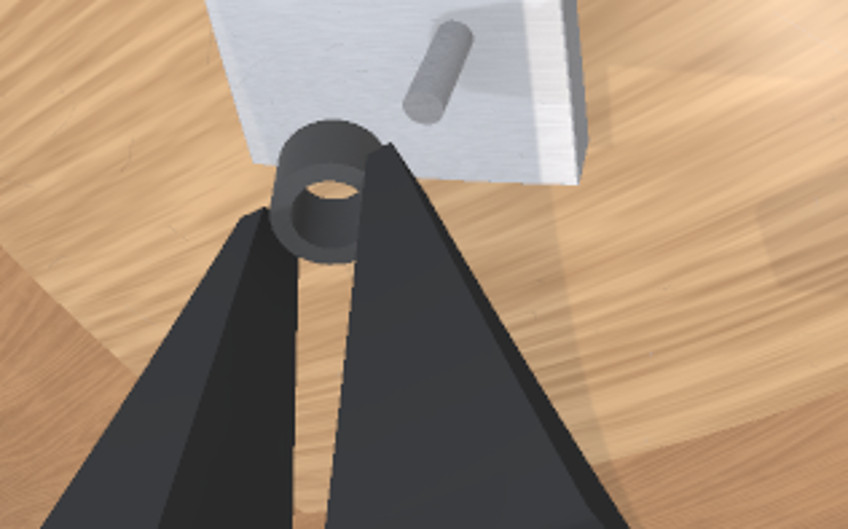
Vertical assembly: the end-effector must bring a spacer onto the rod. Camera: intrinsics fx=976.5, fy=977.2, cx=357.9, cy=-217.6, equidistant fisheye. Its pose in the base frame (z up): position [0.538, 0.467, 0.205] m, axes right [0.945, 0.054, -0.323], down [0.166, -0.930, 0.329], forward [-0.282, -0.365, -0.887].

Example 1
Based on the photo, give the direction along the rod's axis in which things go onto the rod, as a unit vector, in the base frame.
[0.00, 0.00, -1.00]
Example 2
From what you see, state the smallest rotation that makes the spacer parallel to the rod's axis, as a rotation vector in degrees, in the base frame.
[16, -17, 0]
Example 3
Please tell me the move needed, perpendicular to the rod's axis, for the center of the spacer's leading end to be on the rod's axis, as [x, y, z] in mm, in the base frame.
[12.0, 2.6, 0.0]
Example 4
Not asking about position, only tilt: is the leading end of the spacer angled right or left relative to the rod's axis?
Left
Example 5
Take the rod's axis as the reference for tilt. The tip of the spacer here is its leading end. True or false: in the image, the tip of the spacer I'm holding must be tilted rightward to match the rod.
True
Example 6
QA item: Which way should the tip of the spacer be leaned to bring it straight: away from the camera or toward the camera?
The tip should be leaned 20.4° toward the camera.
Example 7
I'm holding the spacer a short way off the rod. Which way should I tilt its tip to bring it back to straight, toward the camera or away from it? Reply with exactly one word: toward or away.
toward
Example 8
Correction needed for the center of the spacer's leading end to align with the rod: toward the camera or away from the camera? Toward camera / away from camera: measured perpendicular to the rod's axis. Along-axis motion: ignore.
Toward
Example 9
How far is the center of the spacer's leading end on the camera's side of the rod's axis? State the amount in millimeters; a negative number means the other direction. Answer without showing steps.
-6
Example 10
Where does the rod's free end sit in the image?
(423, 108)
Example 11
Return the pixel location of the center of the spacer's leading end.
(333, 168)
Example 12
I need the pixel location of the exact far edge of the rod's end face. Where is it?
(415, 122)
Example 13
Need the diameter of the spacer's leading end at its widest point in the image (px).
112
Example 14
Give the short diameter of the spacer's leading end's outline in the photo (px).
96
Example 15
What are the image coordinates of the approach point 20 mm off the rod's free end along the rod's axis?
(395, 168)
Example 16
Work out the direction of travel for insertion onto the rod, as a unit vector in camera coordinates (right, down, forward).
[0.32, -0.33, 0.89]
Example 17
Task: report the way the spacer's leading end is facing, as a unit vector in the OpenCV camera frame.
[0.01, -0.10, 1.00]
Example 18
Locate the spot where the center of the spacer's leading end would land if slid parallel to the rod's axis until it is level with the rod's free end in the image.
(368, 103)
